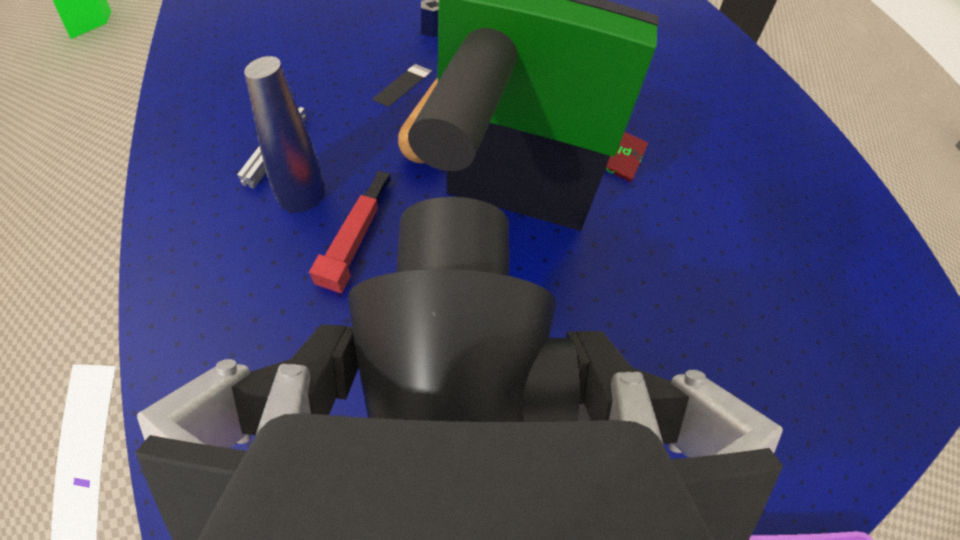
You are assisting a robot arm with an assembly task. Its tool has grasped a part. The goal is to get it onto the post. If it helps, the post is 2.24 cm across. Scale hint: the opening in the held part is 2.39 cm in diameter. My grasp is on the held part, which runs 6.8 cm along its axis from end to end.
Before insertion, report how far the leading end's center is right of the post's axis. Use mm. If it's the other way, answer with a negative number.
13.2
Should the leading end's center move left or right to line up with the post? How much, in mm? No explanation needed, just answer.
left, 13.2 mm
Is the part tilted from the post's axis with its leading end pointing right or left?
left
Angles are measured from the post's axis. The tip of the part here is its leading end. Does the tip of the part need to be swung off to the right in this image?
Yes.
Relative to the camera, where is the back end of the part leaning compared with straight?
Away from the camera
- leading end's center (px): (454, 222)
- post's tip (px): (440, 145)
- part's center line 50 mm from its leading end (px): (449, 406)
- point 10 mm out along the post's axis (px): (429, 167)
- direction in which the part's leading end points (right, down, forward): [0.01, -0.93, 0.36]
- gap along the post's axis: 27.4 mm
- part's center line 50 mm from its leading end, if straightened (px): (388, 388)
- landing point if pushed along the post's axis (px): (482, 155)
